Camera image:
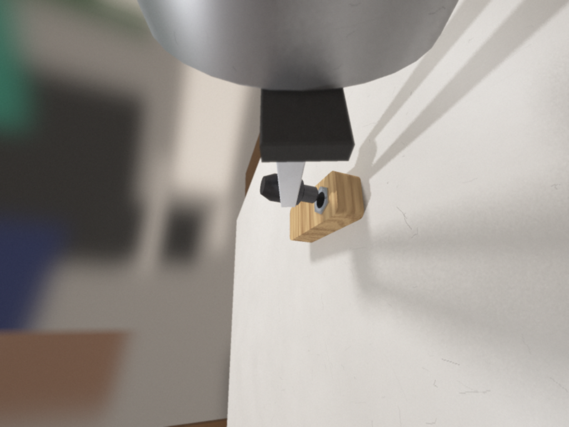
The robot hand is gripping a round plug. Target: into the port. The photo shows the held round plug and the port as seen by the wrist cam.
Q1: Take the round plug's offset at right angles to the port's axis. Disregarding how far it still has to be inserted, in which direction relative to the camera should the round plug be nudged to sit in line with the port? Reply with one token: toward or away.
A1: away
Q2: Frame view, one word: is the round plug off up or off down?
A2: up
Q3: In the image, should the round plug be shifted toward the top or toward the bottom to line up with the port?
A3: Toward the bottom
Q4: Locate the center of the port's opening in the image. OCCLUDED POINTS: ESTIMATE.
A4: x=320, y=200
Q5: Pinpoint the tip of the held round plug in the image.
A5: x=315, y=195
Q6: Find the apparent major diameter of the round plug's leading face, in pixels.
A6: 12 px
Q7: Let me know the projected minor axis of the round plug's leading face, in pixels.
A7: 5 px
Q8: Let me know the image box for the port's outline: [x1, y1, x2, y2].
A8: [316, 191, 324, 208]
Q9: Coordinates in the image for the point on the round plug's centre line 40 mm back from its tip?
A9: x=262, y=185
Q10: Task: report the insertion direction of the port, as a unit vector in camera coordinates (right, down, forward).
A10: [0.93, 0.15, 0.33]
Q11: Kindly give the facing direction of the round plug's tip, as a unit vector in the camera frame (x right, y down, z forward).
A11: [0.93, 0.15, 0.33]
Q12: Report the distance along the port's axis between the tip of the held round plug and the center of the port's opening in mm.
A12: 6.6 mm
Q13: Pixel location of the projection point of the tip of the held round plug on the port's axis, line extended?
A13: x=312, y=198
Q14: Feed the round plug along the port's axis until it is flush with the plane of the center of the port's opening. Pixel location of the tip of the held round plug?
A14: x=323, y=197
